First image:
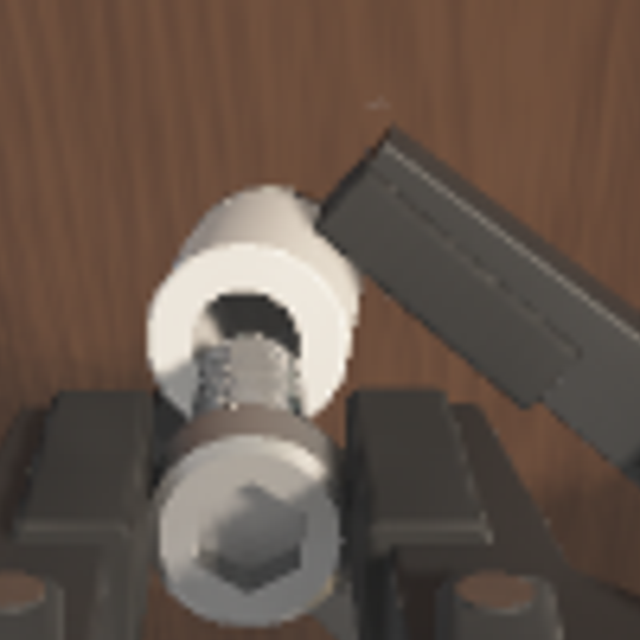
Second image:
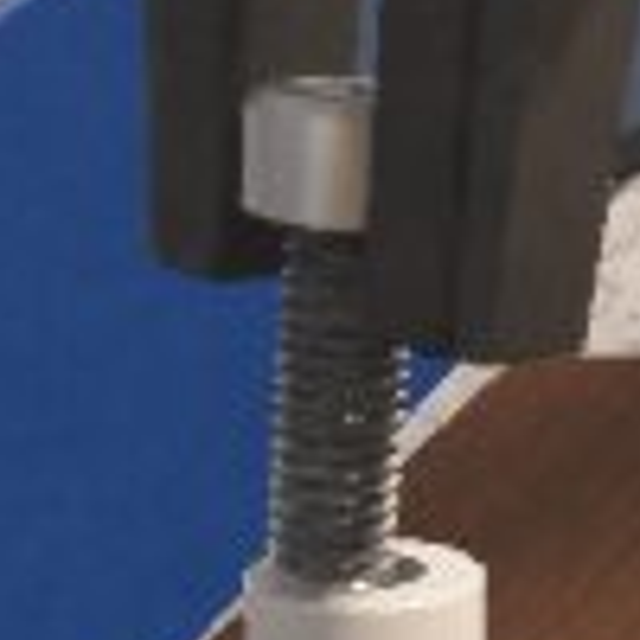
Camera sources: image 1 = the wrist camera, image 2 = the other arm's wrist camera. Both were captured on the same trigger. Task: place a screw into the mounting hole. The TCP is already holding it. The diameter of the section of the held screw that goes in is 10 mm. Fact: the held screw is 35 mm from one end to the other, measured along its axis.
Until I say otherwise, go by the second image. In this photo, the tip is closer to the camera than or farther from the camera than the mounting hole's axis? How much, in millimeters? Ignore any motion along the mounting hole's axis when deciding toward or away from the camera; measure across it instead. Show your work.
The second image: tip at (329, 572), mounting hole at (363, 570)
The first image: tip at (249, 383), mounting hole at (245, 343)
Let g be the gap along the axis, d the offset away from the second image's camera, and s the offset to the right in the second image
s ≈ -2.6 mm
In the second image it looks -0.1 mm out along the axis: 0.96 g + 0.28 d = -0.1
In the first image it looks 1.6 mm across the axis (right is positive): -0.94 d + 0.33 s = 1.6
Solving: g = 0.7 mm, d = -2.6 mm
Final answer: 2.6 mm closer
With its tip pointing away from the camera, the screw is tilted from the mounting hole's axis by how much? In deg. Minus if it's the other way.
5
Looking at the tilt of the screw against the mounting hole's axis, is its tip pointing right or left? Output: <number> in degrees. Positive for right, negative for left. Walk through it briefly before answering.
Tip at (329, 572)
30 mm back along its center line: (353, 171)
If it were straight, that would be at (317, 166)
The difference has a component of 36.5 px right
At about 14.23 px/mm, that's 36.5 / 14.23 = 2.6 mm
Its tail end leans asin(2.6 / 30) = 5° that way, so its tip points left
Final answer: -5
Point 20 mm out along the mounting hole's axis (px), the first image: (216, 419)
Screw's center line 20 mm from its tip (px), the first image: (249, 462)
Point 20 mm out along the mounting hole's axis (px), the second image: (356, 311)
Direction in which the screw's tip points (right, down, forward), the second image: [-0.06, 0.92, 0.40]
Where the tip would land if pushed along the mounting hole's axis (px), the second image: (329, 581)
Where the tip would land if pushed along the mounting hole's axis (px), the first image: (249, 381)
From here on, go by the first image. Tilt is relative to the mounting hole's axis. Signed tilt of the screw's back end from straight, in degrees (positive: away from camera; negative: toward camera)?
-3°
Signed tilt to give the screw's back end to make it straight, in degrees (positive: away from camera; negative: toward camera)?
+3°
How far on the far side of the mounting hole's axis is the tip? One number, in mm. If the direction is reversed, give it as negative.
3.4
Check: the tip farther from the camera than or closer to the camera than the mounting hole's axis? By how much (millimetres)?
3.4 mm farther
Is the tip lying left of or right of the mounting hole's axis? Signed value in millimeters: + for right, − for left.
1.6
